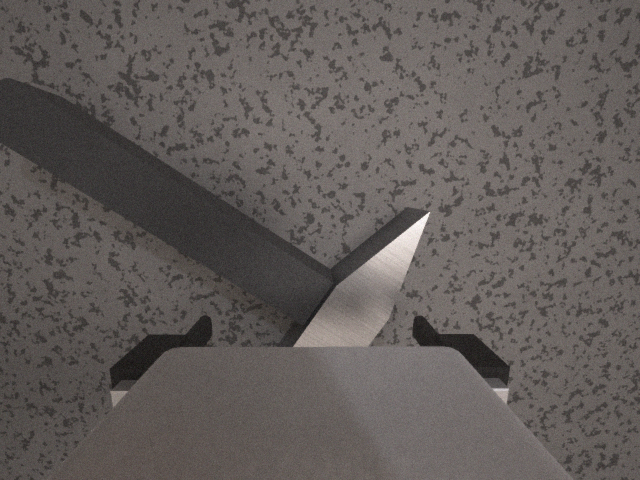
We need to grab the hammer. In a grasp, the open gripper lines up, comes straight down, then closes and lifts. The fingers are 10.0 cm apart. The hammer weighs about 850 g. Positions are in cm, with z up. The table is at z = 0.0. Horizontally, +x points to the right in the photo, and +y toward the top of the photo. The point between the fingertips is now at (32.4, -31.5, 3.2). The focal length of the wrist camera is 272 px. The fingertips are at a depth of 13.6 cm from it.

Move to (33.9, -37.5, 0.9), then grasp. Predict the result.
A finger catches its edge, and pushes it aside.

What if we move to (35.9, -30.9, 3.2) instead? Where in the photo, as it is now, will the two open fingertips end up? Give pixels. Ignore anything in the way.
(283, 314) and (483, 314)

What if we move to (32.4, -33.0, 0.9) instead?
(228, 330) and (397, 330)

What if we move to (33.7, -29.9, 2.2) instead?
(243, 288) and (432, 289)
